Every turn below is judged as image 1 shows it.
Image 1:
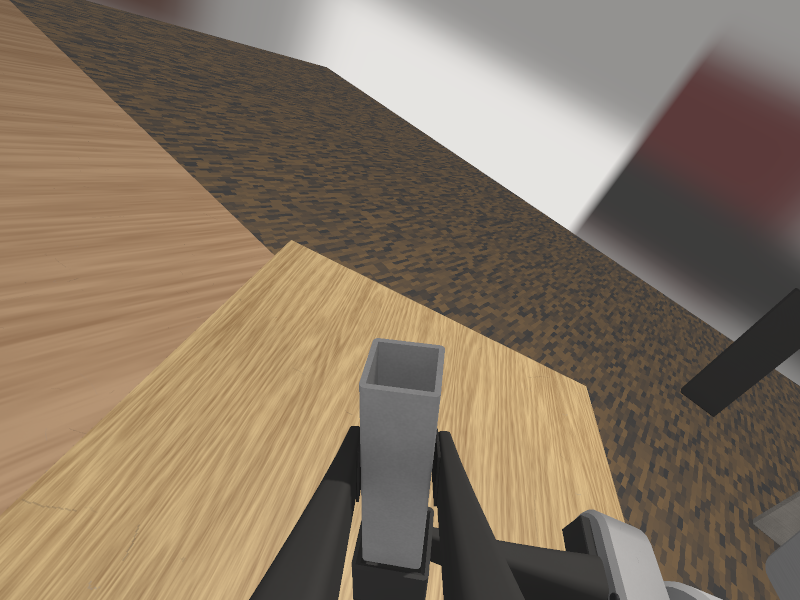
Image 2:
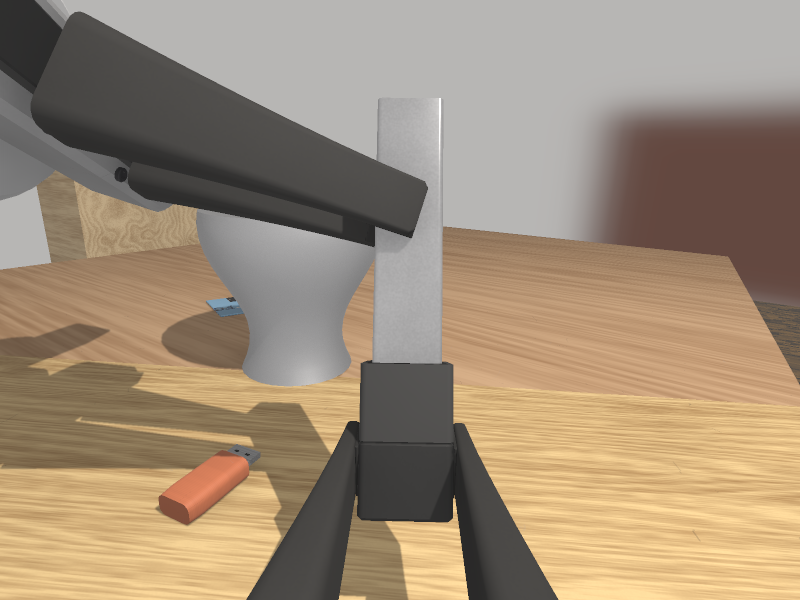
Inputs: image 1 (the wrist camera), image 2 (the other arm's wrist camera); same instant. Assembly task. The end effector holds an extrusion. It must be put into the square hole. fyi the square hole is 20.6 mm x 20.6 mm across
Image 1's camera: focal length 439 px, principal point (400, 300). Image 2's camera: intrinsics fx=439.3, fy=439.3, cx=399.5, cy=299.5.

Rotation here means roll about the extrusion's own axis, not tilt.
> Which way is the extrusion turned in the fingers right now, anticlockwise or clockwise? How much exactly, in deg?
6° clockwise

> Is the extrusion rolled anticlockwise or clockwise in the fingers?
Clockwise
